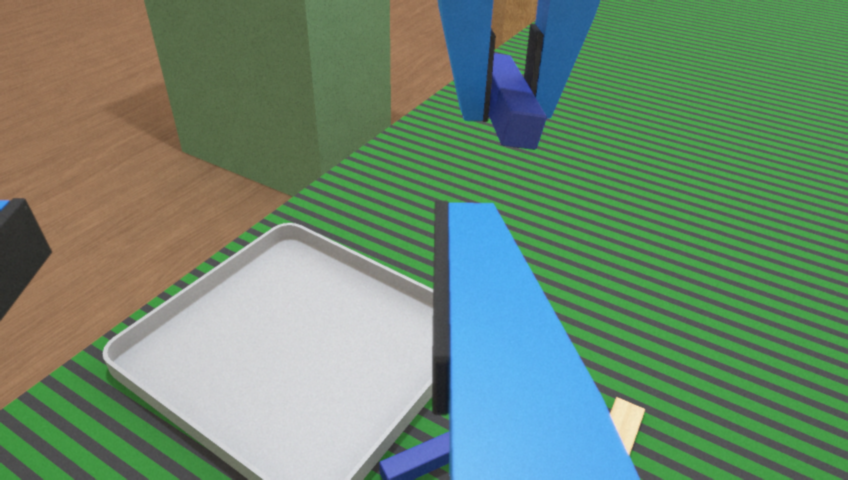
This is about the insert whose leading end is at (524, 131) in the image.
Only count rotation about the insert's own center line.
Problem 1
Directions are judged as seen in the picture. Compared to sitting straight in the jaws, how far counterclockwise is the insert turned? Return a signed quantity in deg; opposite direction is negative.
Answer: -10
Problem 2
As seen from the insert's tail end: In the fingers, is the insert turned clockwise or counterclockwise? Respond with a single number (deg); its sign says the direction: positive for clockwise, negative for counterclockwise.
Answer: -10
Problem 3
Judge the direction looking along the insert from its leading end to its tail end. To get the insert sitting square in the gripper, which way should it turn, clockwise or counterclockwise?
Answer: counterclockwise
